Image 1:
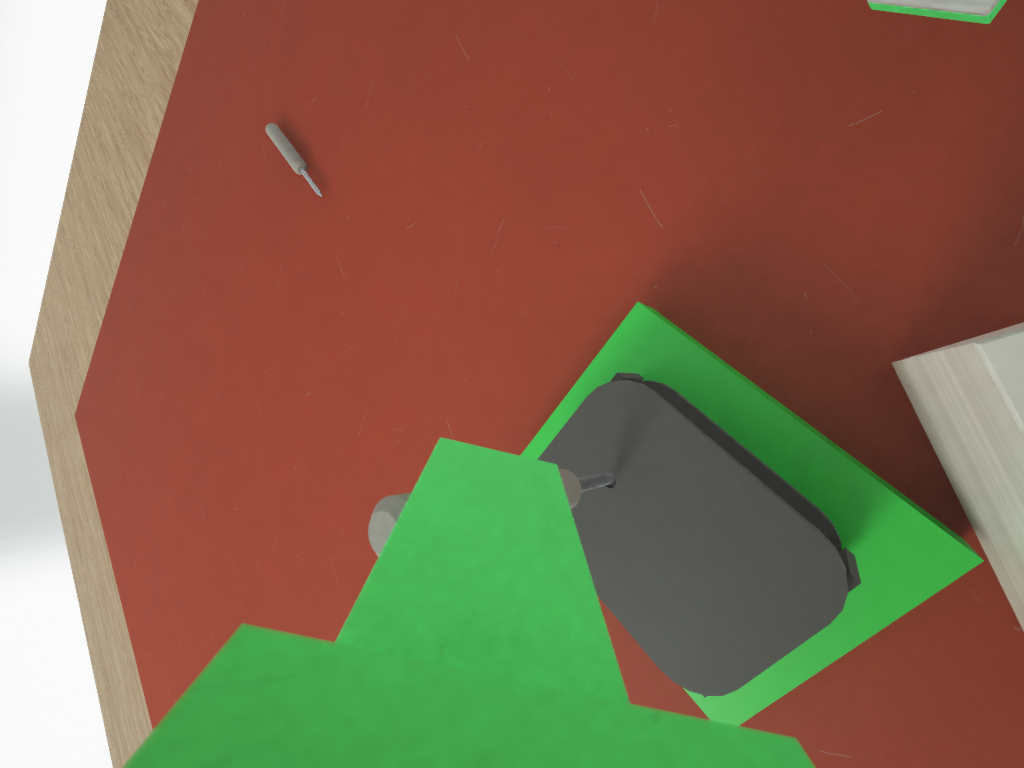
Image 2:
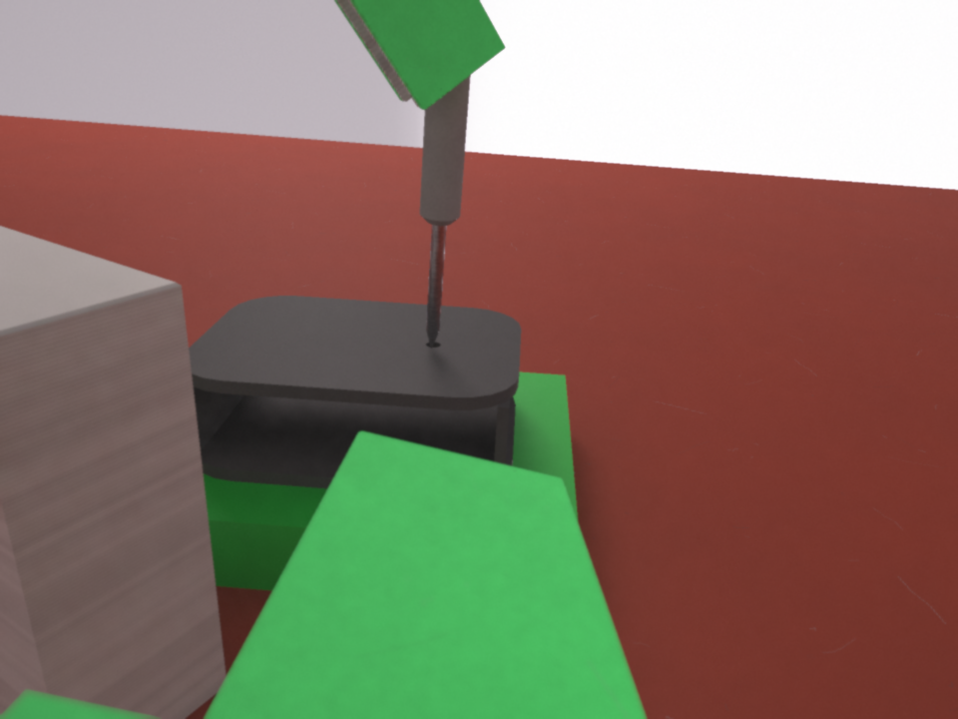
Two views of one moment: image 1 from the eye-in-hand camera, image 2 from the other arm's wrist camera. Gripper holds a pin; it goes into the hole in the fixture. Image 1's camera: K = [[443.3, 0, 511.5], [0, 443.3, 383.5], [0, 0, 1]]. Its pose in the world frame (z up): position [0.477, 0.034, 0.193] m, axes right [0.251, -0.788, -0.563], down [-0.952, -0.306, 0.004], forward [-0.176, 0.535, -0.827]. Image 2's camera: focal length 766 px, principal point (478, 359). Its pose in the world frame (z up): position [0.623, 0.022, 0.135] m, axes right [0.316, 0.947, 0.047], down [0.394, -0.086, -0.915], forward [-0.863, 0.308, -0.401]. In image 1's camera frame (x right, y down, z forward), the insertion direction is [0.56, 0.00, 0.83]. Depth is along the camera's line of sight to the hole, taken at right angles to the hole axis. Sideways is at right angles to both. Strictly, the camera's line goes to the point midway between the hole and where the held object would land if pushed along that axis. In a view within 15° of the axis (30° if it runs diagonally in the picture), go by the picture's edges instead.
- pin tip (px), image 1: (614, 476)
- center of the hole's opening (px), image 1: (609, 481)
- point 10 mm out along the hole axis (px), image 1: (597, 487)
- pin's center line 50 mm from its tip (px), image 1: (543, 494)
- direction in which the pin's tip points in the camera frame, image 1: [0.54, 0.09, 0.84]
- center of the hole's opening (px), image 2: (433, 344)
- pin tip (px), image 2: (431, 347)
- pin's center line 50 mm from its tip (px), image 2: (442, 173)
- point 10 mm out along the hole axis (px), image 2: (434, 311)
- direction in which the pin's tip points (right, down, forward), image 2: [-0.08, 0.87, 0.48]
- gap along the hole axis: 0 mm
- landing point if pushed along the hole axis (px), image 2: (431, 348)
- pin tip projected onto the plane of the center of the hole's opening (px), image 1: (615, 476)

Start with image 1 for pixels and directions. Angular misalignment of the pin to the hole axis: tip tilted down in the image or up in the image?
down

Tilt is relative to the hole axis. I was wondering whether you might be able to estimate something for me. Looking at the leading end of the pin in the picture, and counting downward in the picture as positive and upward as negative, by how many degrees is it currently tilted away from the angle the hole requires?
+4°

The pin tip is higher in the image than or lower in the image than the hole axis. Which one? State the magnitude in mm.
higher, 1 mm

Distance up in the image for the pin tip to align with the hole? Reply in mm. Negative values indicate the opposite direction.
-1

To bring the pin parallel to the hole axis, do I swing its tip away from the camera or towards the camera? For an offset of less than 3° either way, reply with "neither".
towards

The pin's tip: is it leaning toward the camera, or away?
away

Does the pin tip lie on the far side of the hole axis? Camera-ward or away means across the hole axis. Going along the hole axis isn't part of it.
no

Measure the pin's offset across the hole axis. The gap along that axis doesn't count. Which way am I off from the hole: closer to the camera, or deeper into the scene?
Closer to the camera.
